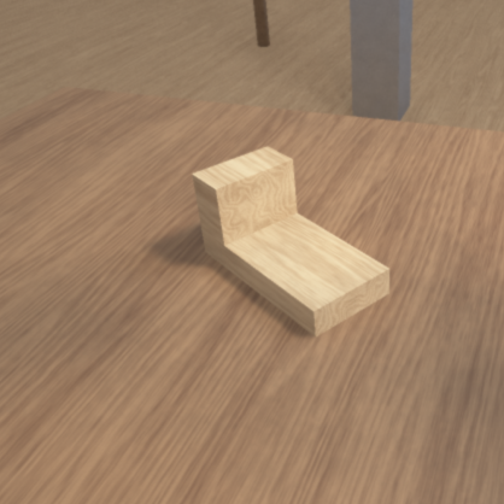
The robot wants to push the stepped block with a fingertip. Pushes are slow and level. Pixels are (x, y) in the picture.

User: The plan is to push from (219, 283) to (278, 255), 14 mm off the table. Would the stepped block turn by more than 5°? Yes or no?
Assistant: Yes
